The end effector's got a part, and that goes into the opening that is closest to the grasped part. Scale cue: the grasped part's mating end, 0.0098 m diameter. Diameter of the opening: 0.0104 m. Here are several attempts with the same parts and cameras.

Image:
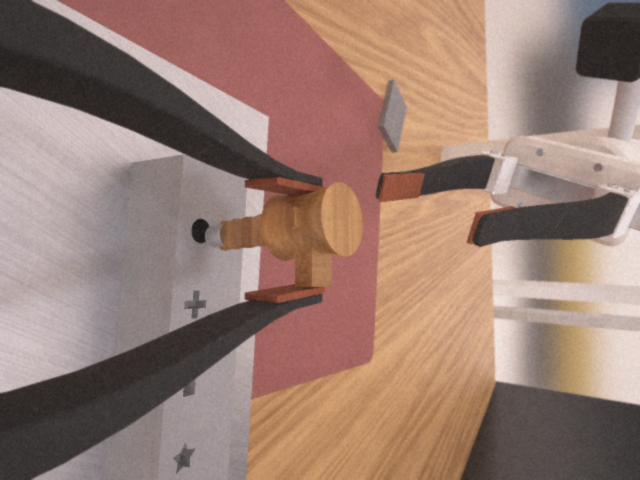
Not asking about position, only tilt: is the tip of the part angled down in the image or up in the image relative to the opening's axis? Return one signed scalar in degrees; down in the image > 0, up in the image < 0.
5

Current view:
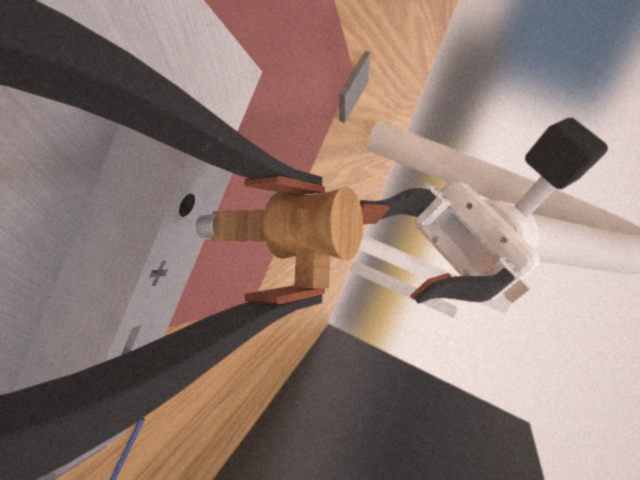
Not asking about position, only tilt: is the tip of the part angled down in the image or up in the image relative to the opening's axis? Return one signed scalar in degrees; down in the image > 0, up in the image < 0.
19
